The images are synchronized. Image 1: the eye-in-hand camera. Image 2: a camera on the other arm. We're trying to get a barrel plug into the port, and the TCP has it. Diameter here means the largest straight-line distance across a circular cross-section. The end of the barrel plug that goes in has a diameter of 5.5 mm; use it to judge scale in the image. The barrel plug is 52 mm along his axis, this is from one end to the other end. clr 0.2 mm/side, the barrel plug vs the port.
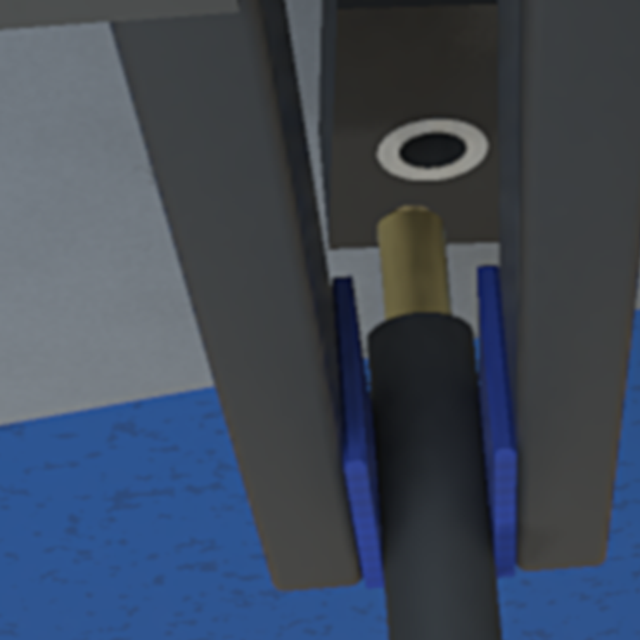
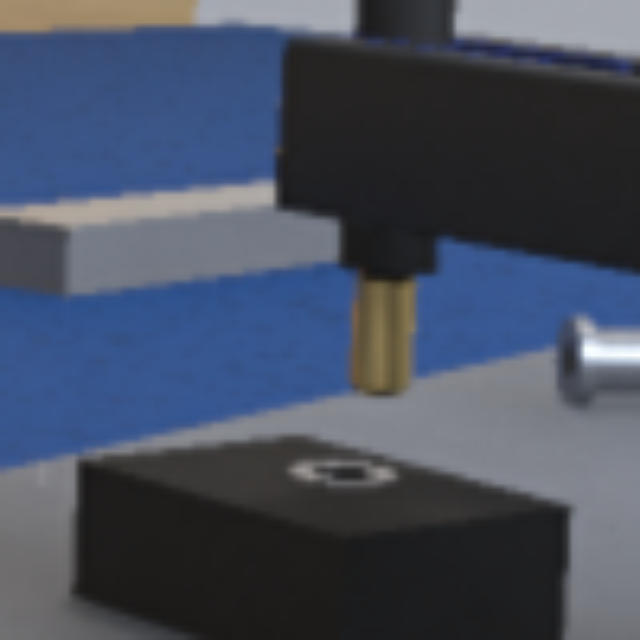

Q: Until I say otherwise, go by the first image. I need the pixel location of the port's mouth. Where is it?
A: [432, 150]
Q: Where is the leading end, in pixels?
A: [410, 218]
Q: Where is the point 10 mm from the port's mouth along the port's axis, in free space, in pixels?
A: [443, 255]
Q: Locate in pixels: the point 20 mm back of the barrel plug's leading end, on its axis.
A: [428, 439]
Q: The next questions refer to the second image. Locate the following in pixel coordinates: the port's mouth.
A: [343, 473]
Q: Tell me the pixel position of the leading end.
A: [378, 393]
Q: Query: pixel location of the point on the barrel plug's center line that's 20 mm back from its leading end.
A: [394, 166]
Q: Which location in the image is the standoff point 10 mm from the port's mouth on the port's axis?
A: [349, 360]
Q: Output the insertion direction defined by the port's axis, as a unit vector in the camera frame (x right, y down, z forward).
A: [-0.05, 0.99, 0.10]
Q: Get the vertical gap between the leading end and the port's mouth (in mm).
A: 7 mm
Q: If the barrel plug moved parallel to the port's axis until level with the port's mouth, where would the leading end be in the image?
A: [374, 472]
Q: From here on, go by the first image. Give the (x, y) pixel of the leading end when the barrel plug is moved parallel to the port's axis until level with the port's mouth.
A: [402, 143]
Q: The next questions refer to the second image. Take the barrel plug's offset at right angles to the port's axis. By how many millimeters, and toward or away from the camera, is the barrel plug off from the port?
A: 1 mm away from the camera.
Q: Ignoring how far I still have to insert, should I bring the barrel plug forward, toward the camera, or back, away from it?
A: I should bring it forward.
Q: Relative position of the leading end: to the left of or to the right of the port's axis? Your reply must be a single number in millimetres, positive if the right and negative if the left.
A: +3
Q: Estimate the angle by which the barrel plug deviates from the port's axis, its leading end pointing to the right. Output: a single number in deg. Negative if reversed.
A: -1.1
